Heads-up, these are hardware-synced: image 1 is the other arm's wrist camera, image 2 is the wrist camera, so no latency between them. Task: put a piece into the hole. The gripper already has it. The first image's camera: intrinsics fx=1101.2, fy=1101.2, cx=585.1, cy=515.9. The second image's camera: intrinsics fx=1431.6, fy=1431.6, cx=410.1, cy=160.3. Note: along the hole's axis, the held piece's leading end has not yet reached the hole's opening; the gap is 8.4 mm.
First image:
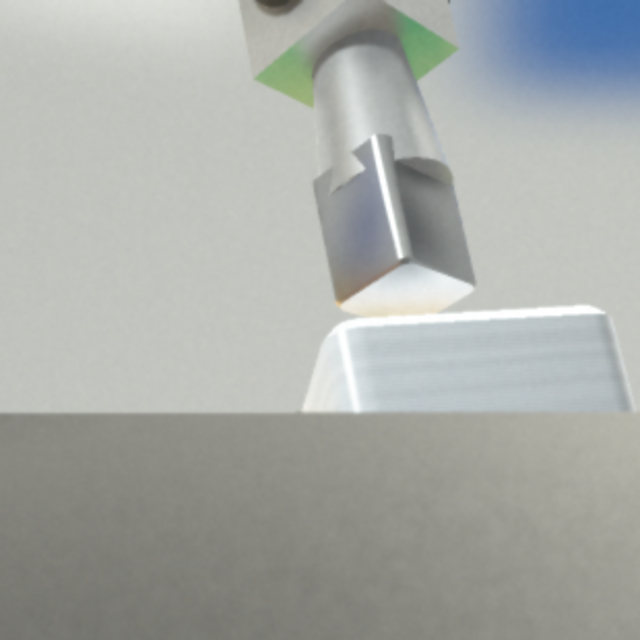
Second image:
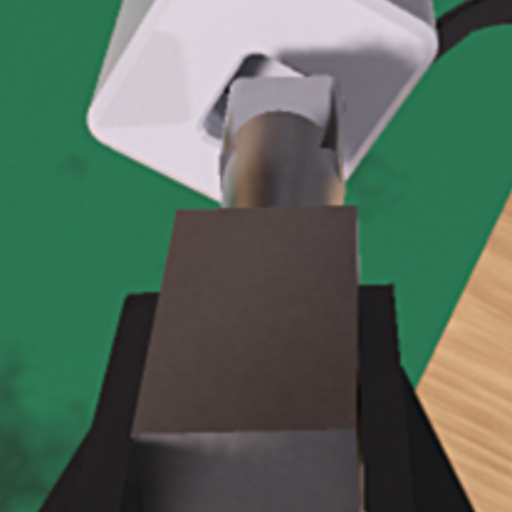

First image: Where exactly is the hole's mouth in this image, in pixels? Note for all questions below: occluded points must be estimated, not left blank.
(412, 386)
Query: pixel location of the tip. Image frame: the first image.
(407, 297)
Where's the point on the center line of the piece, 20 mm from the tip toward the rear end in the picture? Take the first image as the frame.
(373, 139)
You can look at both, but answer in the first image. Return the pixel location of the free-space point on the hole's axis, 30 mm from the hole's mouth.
(363, 149)
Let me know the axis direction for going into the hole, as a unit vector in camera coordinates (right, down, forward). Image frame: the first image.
[0.23, 0.95, -0.23]
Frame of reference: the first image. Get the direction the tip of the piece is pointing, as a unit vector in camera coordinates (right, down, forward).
[0.23, 0.94, -0.25]
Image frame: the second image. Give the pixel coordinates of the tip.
(288, 122)
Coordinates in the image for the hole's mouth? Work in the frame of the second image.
(270, 116)
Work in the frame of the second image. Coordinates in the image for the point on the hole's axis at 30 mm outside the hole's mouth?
(258, 268)
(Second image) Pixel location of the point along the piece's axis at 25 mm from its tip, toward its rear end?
(276, 257)
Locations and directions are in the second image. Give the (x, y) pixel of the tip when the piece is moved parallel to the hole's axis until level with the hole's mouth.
(290, 85)
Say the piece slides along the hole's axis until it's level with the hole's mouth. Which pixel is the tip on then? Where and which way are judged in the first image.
(423, 368)
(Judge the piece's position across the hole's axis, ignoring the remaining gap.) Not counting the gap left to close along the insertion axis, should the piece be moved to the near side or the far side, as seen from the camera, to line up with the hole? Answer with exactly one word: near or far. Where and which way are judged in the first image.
far
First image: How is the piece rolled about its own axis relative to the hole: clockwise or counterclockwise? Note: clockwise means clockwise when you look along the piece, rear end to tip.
counterclockwise
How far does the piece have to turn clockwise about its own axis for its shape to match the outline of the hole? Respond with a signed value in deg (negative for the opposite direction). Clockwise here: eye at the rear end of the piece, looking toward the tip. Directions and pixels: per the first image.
+34
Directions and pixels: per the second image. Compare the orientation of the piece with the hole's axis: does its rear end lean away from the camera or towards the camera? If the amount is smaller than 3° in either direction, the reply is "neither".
neither
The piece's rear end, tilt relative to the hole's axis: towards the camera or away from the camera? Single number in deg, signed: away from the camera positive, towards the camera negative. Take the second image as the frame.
+1
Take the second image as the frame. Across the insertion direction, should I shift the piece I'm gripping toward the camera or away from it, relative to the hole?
I should shift it away from the camera.
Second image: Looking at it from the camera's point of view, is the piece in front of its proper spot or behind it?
front
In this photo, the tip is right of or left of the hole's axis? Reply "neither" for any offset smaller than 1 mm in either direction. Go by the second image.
right
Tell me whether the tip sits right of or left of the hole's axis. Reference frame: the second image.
right
